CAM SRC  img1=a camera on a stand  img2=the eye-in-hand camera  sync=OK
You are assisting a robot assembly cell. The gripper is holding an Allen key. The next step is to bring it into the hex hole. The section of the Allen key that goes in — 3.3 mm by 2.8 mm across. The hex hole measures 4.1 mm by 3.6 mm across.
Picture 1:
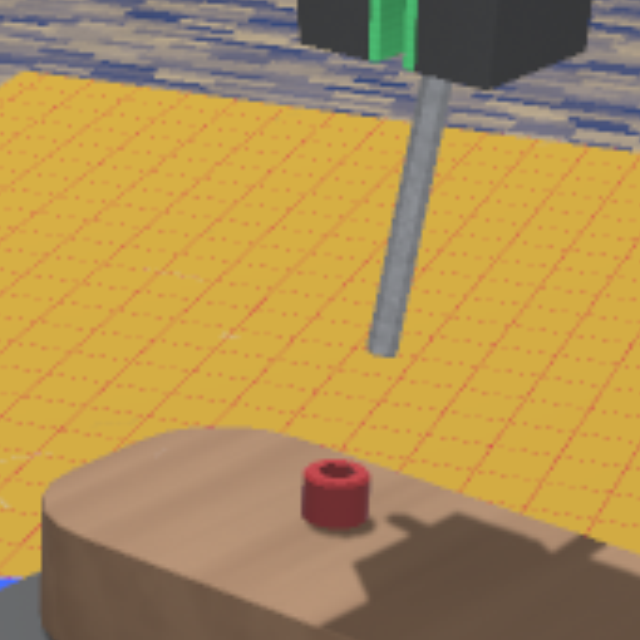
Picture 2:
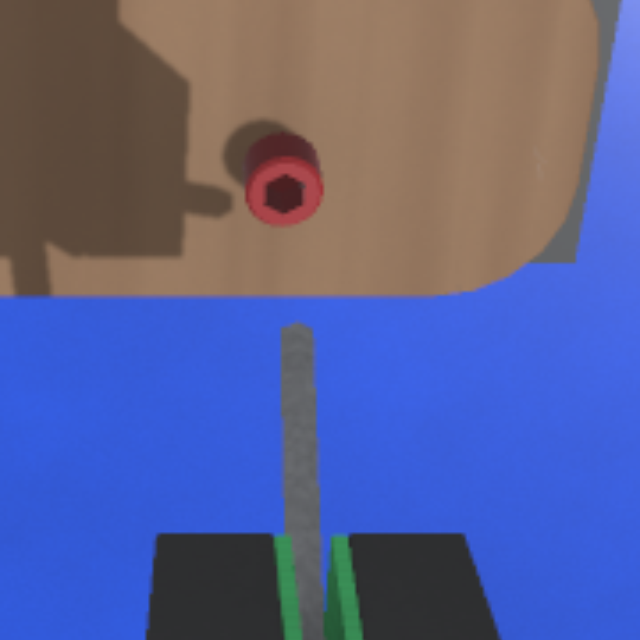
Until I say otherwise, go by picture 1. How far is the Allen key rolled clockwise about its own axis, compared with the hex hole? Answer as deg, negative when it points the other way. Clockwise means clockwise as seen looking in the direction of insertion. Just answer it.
0.0
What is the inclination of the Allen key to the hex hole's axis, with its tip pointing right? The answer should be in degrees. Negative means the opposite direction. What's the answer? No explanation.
-8.1
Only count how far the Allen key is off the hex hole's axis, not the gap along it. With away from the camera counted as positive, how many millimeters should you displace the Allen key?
-6.9 mm
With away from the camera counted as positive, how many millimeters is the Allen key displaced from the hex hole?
6.9 mm
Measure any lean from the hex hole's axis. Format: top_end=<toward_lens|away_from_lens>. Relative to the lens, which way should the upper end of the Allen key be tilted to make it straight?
top_end=toward_lens
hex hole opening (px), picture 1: [337, 470]
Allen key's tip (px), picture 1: [381, 353]
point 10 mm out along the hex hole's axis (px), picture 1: [341, 380]
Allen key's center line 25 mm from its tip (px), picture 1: [428, 120]
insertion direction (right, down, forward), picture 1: [-0.03, 0.94, 0.34]
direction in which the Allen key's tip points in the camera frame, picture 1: [-0.18, 0.96, 0.21]
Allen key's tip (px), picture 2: [296, 333]
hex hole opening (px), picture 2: [284, 194]
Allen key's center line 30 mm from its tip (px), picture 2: [304, 600]
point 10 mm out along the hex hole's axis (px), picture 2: [291, 253]
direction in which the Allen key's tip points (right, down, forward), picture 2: [0.04, -0.80, 0.60]
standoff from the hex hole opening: 10.5 mm
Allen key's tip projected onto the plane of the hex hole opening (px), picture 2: [288, 270]
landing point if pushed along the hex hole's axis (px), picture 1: [375, 447]
